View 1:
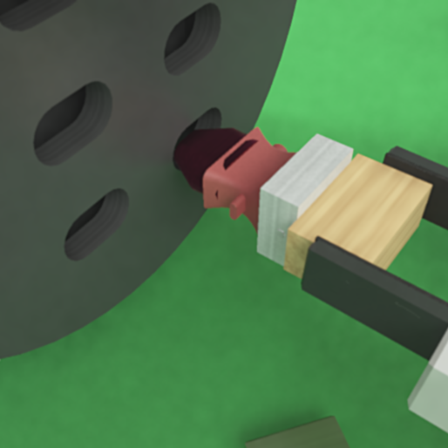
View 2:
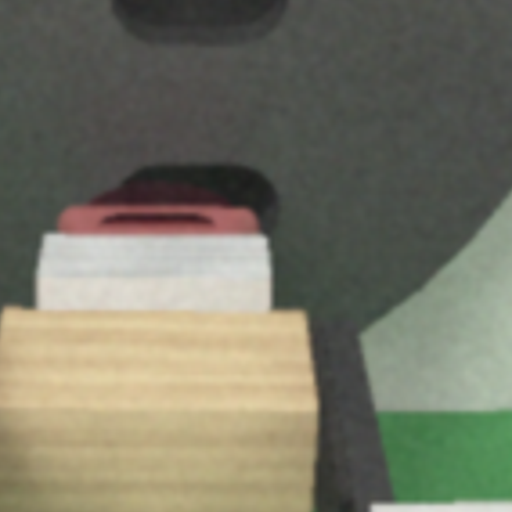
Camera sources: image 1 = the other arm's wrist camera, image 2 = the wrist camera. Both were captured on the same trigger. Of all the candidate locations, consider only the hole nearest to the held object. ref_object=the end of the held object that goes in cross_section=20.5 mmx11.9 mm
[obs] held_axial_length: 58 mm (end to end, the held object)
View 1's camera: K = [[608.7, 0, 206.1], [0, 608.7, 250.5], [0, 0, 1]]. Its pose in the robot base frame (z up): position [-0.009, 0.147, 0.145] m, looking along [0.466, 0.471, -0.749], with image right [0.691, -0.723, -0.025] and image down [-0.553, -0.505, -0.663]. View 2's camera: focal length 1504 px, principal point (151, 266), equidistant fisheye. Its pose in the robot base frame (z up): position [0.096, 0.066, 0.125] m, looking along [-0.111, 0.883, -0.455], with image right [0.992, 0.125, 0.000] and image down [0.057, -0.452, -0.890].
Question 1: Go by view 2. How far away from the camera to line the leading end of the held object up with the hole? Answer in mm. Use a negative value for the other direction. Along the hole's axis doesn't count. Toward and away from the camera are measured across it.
1.0
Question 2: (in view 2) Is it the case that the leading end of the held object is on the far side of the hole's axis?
No
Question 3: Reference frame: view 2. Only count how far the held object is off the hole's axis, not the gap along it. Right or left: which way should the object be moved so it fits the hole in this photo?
right
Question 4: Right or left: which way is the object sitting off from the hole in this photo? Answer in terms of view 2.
left
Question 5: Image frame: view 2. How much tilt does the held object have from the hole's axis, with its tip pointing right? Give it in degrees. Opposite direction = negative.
1
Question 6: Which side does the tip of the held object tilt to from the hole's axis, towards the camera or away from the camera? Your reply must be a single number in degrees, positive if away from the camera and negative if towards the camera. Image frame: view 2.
0
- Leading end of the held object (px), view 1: (187, 146)
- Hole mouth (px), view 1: (198, 138)
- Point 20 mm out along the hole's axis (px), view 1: (261, 167)
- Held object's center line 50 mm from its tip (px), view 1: (361, 229)
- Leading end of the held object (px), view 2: (159, 204)
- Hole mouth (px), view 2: (196, 210)
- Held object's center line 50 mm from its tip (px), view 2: (151, 420)
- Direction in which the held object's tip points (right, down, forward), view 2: [0.02, -0.46, 0.89]
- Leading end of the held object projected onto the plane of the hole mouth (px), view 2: (159, 203)
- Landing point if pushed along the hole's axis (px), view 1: (186, 145)
